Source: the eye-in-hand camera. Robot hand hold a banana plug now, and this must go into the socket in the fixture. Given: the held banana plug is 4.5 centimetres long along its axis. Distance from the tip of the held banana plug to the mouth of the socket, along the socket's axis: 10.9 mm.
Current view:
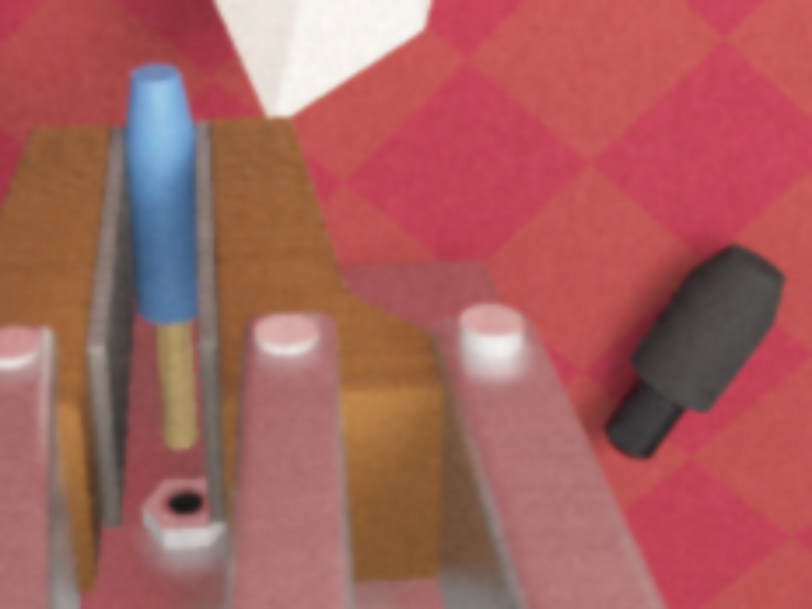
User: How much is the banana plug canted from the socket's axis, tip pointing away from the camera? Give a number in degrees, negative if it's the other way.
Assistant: 0

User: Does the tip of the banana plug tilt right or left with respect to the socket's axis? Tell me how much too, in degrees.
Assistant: 0°

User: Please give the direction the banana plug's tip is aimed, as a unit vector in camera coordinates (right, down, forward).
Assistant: [0.05, 0.91, 0.40]

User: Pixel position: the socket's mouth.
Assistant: [185, 503]

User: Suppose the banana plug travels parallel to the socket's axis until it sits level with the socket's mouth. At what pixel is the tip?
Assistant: [185, 518]

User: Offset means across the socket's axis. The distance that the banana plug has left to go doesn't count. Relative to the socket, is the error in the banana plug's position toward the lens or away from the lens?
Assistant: Toward the lens

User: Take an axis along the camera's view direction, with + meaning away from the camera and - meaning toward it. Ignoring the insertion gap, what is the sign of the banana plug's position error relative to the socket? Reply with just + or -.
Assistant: -

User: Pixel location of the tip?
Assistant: [180, 442]

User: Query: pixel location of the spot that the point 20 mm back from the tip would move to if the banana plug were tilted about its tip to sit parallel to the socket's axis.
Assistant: [169, 290]

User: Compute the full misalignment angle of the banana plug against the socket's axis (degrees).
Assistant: 0
